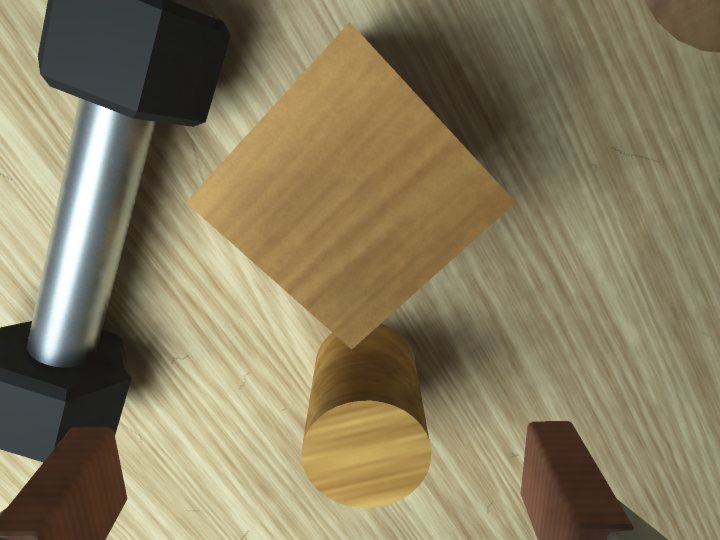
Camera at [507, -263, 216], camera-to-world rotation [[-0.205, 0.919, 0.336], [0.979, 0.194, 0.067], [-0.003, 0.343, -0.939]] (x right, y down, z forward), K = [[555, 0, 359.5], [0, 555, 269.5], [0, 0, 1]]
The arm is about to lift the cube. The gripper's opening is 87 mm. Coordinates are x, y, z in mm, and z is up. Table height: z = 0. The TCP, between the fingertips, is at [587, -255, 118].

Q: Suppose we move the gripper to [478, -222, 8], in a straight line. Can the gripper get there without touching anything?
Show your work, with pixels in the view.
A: Path of the gripper's tip: [321, 462] to [496, 6]
Height above the table: 118 mm to 8 mm
After 76 mm, a finger hits the cube at [259, 159].
Answer: No.
